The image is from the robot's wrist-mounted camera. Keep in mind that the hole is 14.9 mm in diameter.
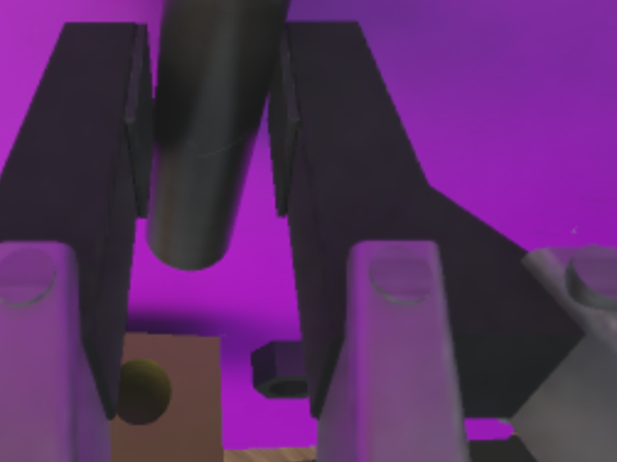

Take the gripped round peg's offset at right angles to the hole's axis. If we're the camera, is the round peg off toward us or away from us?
away from us
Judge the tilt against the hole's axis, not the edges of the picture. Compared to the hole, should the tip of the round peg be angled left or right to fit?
Left.
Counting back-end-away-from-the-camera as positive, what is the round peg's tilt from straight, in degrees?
2 degrees
